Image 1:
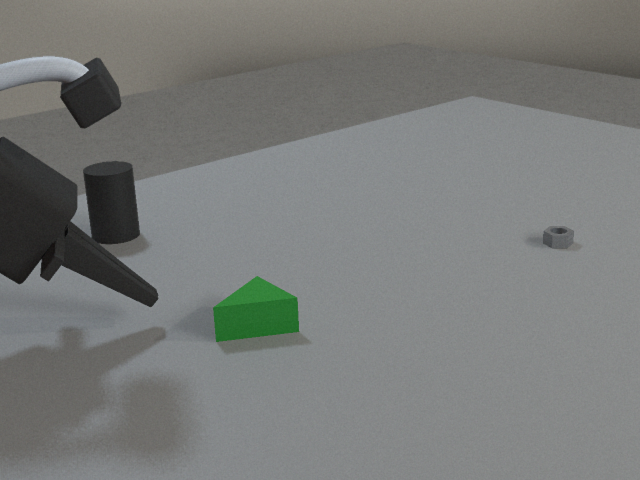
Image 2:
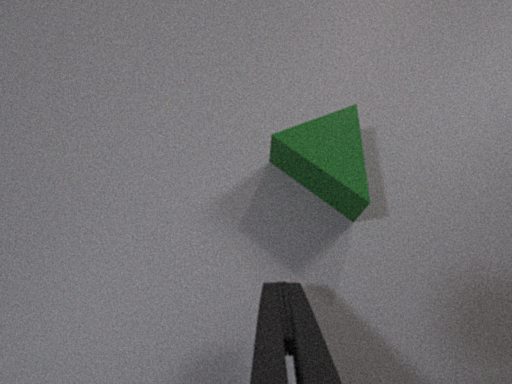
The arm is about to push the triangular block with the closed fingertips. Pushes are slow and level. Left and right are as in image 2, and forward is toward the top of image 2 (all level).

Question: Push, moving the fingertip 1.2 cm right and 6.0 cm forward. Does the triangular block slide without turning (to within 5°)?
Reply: No
